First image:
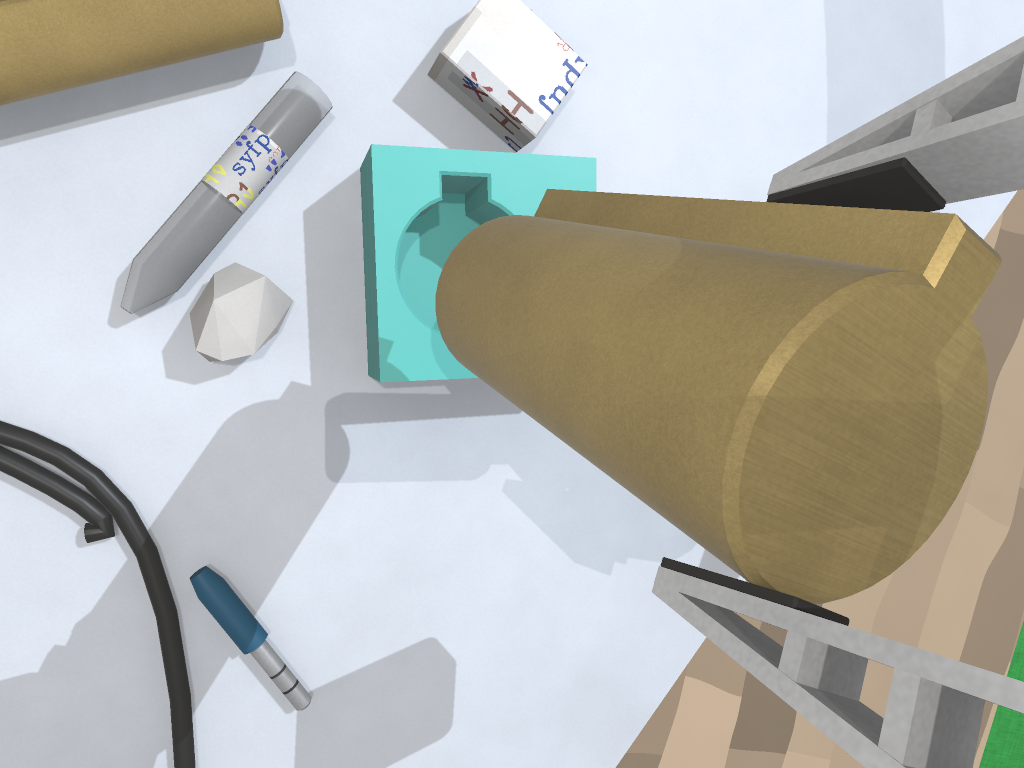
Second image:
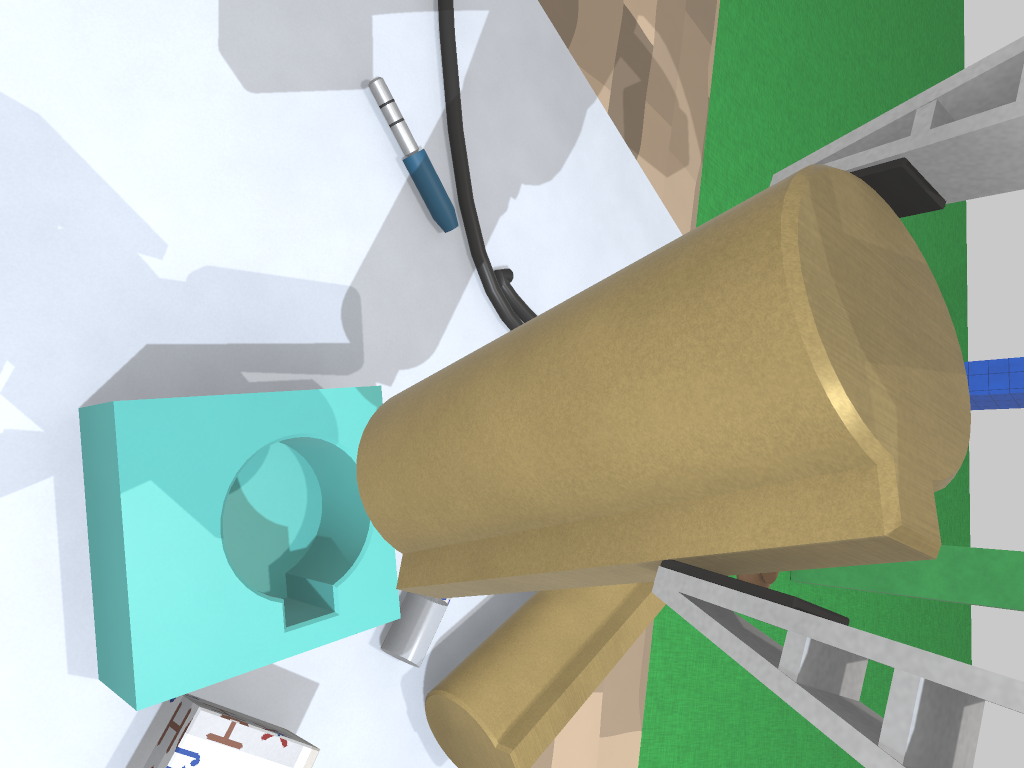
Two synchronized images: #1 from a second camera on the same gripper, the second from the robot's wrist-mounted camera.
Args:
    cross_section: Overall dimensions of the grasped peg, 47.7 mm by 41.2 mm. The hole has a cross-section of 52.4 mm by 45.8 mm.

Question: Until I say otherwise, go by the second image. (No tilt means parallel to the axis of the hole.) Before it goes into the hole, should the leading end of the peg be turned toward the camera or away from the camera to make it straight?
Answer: toward
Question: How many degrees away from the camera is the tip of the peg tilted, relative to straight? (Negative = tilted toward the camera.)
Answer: 8°
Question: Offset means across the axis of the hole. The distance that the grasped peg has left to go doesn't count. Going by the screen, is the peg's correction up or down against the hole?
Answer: The correction is down on the screen.
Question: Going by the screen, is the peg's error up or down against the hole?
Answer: The error is up on the screen.
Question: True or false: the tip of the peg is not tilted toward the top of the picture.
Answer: True
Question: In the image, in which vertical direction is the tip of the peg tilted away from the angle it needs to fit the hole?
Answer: Down
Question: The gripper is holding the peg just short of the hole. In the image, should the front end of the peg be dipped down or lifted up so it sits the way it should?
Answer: up
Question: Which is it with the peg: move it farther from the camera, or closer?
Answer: Move it closer to the camera, 1 mm.
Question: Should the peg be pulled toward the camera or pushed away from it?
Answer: pulled
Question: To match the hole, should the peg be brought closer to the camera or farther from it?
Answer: Closer
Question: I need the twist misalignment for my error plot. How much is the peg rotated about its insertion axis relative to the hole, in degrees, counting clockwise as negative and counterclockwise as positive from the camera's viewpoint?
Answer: -25°
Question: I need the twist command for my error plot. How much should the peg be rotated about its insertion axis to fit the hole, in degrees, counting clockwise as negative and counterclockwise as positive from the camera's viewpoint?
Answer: 25°
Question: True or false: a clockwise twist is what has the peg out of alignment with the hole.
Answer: True
